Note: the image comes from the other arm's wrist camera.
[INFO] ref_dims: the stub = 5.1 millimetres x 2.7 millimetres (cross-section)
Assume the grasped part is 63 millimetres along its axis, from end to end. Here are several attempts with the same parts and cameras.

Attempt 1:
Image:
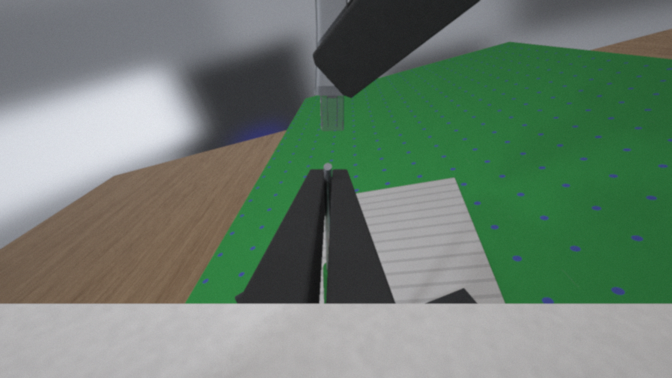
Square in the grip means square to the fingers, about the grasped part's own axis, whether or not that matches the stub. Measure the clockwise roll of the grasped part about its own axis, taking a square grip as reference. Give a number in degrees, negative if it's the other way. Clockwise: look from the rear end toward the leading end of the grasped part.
0

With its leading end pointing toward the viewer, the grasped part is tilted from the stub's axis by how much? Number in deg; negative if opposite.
1

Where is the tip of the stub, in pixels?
(327, 166)

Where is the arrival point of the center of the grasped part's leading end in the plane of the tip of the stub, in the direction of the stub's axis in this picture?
(332, 160)

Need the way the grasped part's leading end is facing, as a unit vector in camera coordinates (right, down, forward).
[0.00, 0.86, 0.51]

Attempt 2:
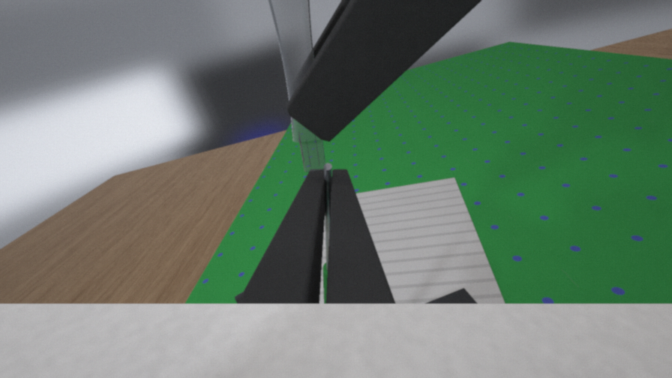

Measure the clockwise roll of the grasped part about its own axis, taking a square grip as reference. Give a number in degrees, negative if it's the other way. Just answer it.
0

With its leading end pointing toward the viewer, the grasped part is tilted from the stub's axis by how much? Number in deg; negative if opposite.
0

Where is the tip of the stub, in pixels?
(327, 166)

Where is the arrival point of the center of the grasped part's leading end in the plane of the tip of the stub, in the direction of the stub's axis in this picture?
(315, 166)

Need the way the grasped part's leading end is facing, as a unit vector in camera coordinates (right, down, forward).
[0.10, 0.84, 0.53]

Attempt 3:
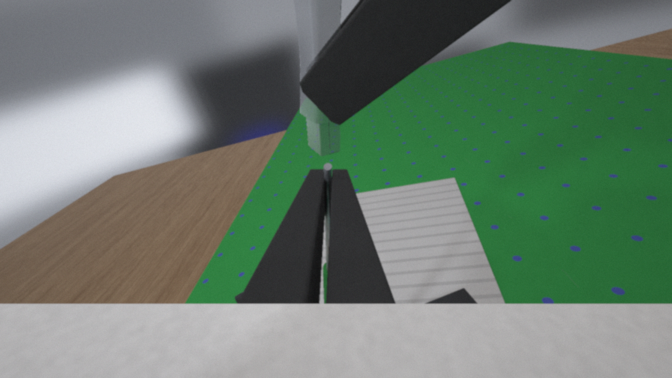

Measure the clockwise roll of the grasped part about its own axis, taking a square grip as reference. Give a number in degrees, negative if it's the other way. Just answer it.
-30

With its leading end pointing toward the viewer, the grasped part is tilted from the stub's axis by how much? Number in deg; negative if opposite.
-2

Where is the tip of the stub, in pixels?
(327, 166)

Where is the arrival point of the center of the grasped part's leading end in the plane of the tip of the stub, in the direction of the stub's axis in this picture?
(324, 166)

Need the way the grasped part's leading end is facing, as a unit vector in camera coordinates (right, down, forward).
[0.02, 0.83, 0.56]

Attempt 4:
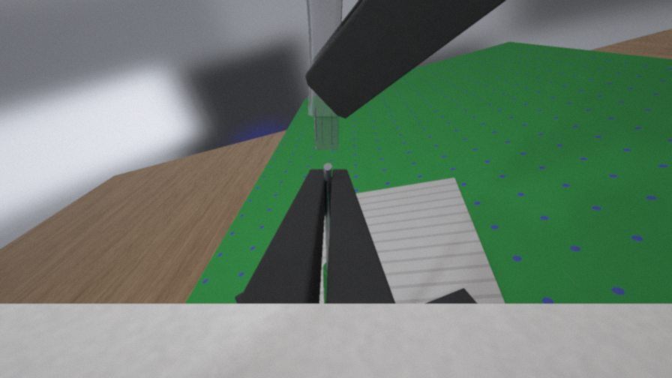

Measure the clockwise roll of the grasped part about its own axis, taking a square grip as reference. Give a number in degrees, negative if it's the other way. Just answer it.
0

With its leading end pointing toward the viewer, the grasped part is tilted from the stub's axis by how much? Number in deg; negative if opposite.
0

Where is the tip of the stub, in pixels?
(327, 166)

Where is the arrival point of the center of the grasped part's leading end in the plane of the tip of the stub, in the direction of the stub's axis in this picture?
(327, 166)

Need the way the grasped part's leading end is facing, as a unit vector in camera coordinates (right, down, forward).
[0.00, 0.85, 0.53]

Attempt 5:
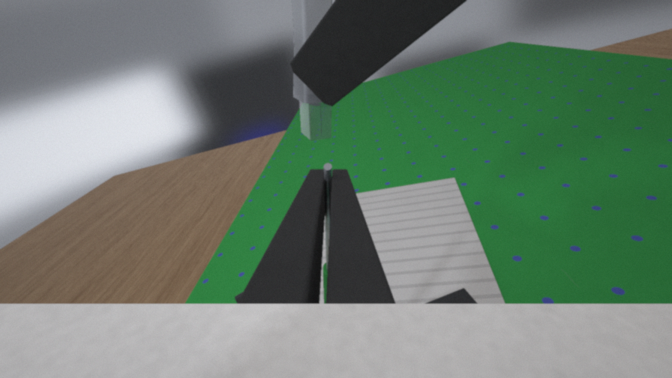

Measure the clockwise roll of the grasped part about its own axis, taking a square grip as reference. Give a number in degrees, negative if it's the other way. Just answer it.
-23

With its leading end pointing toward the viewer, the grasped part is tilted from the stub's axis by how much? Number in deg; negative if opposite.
4

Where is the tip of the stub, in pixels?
(327, 166)

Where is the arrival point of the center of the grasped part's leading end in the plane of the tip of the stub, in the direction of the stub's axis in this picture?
(317, 166)

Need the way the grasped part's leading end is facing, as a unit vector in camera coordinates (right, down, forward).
[0.00, 0.88, 0.47]

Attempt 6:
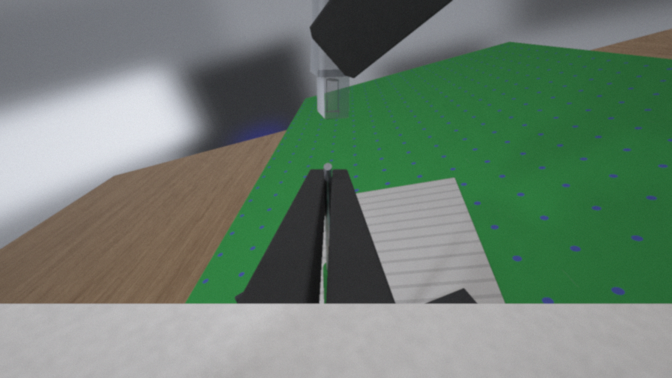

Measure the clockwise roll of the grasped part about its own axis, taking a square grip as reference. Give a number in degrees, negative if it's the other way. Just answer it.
-16

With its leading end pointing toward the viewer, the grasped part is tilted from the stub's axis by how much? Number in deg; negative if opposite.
2

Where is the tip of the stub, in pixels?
(327, 166)

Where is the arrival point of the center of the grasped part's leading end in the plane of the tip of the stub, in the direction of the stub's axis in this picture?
(333, 171)

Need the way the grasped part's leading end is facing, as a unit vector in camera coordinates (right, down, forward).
[0.00, 0.87, 0.50]

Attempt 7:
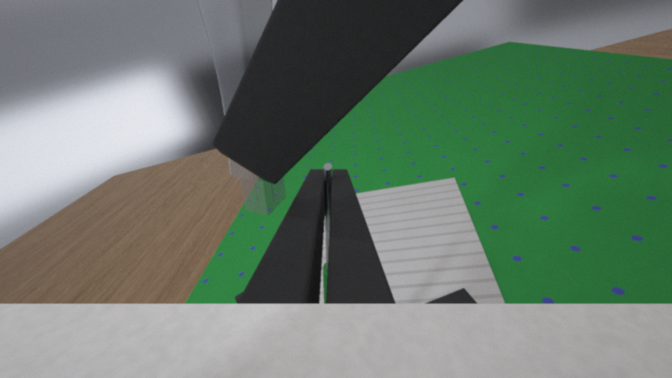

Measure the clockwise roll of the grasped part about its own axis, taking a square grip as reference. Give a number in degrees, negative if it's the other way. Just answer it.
20

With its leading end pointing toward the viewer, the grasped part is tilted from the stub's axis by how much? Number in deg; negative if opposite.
0

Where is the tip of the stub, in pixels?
(327, 166)

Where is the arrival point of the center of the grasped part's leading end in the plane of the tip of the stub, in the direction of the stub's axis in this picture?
(266, 205)

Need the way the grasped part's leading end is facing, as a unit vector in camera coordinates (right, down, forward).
[0.00, 0.85, 0.53]

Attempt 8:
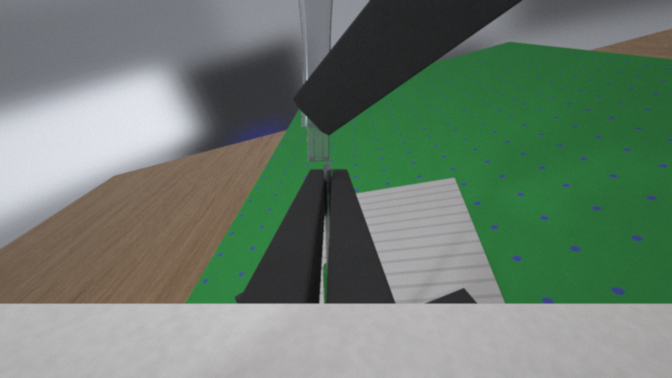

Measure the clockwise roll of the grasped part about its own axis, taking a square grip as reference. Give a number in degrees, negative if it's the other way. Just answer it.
-10

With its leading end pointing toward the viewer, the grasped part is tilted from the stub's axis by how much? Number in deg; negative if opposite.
15

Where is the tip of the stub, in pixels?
(327, 166)

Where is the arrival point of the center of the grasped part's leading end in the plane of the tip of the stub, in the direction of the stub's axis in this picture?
(318, 162)

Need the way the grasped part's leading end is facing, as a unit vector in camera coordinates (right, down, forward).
[0.00, 0.96, 0.29]
